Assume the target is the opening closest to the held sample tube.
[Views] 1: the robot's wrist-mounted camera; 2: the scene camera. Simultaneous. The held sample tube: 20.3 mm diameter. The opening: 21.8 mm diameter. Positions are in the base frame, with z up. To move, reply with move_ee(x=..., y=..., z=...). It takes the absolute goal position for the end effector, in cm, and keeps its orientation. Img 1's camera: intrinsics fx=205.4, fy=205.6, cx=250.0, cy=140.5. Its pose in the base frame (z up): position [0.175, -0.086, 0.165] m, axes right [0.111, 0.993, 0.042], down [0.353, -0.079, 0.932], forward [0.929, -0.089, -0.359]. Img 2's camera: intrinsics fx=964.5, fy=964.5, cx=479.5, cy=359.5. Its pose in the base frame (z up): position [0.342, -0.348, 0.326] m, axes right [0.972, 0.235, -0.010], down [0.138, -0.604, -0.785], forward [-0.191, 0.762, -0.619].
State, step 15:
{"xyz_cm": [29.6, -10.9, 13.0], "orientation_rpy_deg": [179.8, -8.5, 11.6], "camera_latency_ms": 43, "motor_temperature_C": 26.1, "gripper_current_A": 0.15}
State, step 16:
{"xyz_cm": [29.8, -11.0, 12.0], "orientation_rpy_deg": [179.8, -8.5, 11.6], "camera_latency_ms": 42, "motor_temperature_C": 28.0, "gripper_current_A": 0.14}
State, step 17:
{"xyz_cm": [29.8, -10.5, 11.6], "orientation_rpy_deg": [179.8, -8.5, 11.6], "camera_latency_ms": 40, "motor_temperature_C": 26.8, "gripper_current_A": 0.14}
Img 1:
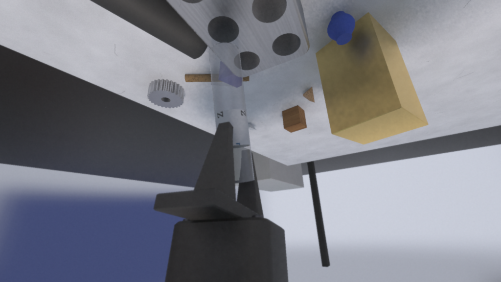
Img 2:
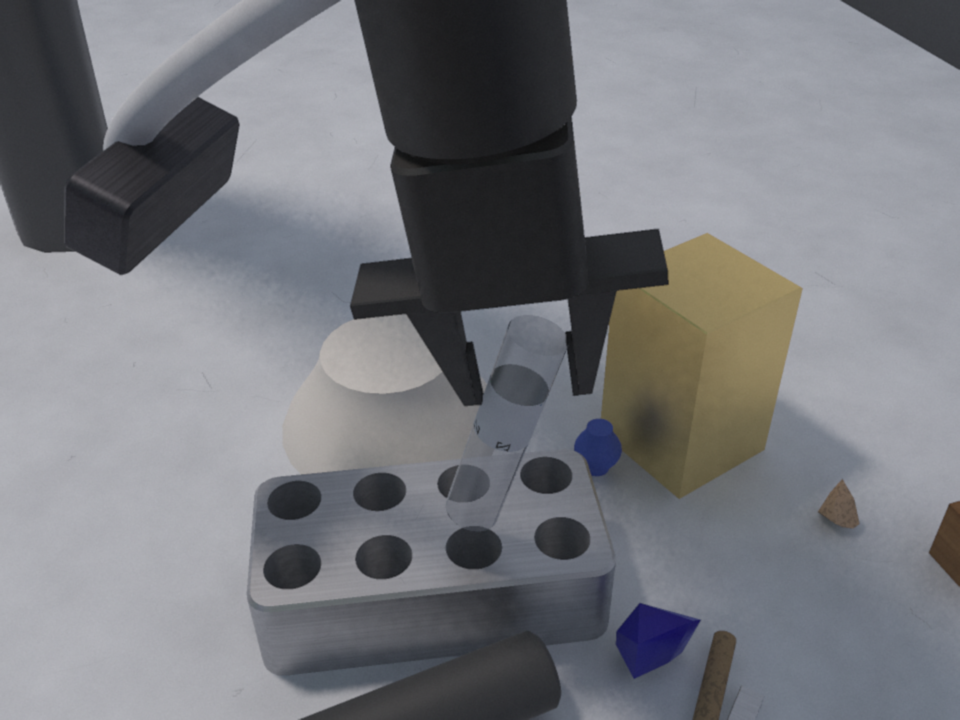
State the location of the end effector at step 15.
[29.6, -10.9, 13.0]
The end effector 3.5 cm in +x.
move_ee(x=33.3, y=-10.5, z=11.6)
